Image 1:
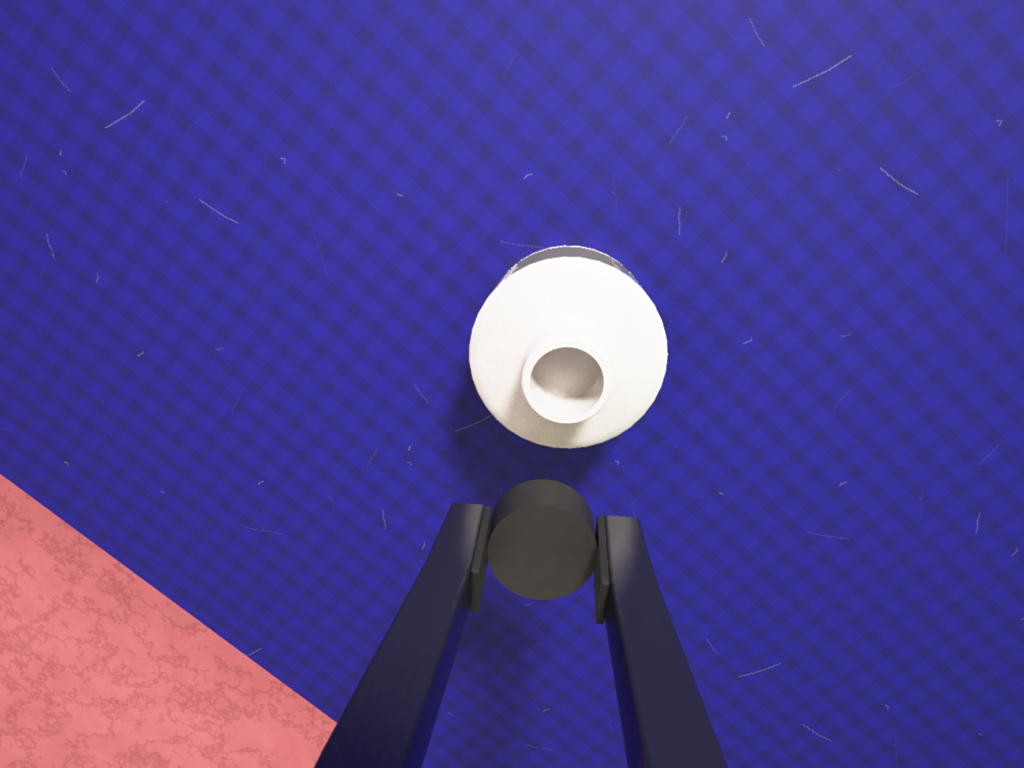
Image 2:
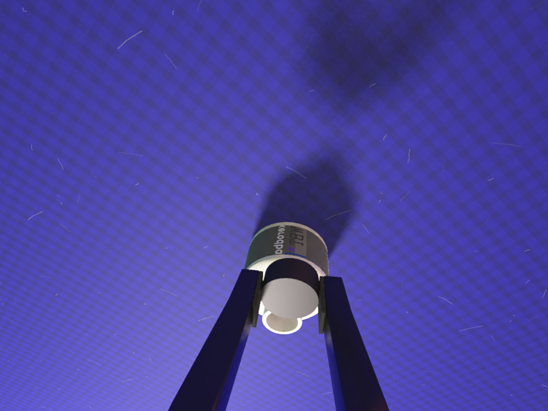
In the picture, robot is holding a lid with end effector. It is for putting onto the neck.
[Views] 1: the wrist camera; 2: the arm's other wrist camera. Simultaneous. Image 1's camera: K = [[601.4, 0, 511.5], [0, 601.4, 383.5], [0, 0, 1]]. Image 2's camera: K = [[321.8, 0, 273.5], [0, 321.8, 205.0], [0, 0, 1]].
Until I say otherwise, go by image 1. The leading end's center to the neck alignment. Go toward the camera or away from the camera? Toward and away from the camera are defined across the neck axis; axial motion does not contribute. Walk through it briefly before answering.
Image 1: leading end at (542, 524), neck at (566, 382)
Image 2: leading end at (291, 278), neck at (282, 321)
Let g be the gap along the axis, d the offset away from image 1's camera, and s the offset to the right in image 1
s ≈ -4.8 mm
In image 1 it looks 40.1 mm out along the axis: 0.31 g + 0.95 d + 0.05 s = 40.1
In image 2 it looks -22.1 mm out along the axis: 0.79 g - 0.61 d + 0.03 s = -22.1
Solving: g = 4.0 mm, d = 41.2 mm
Final answer: Toward

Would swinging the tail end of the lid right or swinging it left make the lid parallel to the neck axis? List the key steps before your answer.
Leading end at (542, 524)
10 mm back along its center line: (542, 544)
If it were straight, that would be at (540, 544)
The difference has a component of 1.5 px right
At about 3.74 px/mm, that's 1.5 / 3.74 = 0.4 mm
Its tail end leans asin(0.4 / 10) = 2° that way, so its leading end points left
Final answer: Left

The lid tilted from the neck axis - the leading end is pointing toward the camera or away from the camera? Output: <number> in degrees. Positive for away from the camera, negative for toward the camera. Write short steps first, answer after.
Leading end at (542, 524)
10 mm back along its center line: (542, 544)
If it were straight, that would be at (540, 544)
The difference has a component of 0.0 px toward the camera
At about 3.23 px/mm, that's 0.0 / 3.23 = 0.0 mm
Its tail end leans asin(0.0 / 10) = 0° that way
Final answer: 0
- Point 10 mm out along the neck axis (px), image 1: (566, 395)
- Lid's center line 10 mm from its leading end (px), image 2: (289, 292)
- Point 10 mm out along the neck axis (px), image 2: (280, 336)
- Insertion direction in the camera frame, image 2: [0.10, -0.54, 0.84]
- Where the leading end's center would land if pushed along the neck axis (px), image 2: (291, 272)
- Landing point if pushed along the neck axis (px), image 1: (542, 517)
